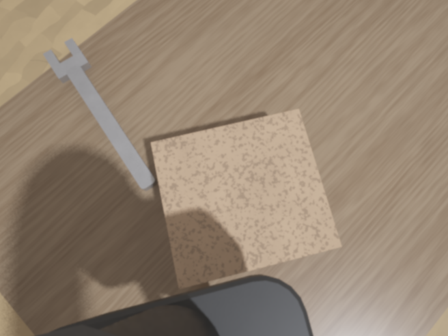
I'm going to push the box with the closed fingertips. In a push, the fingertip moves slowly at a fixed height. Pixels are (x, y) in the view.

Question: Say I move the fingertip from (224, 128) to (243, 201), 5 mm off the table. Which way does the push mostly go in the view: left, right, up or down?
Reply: down

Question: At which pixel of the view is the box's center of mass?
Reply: (243, 201)

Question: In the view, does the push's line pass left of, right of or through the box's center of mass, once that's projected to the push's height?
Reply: Through it

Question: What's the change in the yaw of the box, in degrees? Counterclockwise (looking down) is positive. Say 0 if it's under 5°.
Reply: 0
